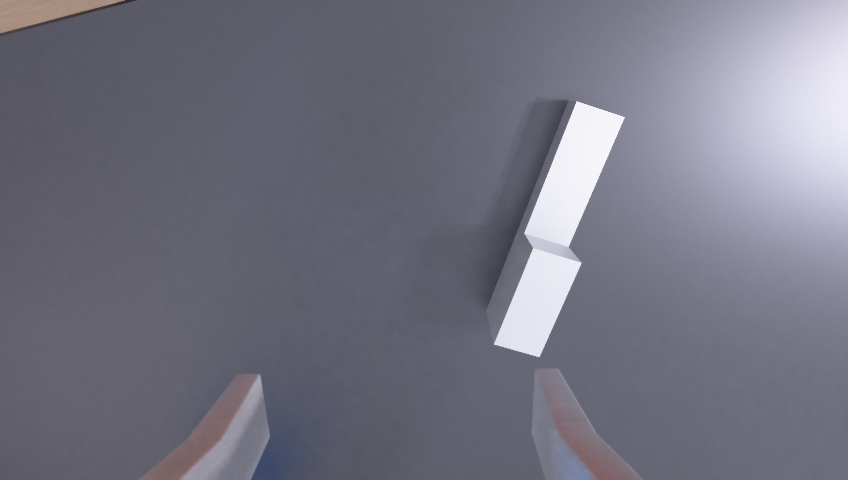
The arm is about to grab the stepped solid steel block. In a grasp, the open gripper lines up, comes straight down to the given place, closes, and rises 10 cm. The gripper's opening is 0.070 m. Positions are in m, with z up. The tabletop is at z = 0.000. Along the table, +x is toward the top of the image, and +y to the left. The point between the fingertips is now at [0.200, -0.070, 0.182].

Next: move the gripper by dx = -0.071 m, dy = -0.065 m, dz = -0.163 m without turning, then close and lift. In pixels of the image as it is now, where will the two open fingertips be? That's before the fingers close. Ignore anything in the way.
[463, 334] and [575, 332]

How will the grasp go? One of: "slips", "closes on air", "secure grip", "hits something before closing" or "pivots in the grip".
pivots in the grip

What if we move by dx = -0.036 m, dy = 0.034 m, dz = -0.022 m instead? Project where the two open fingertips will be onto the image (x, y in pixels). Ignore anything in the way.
[195, 454] and [408, 451]
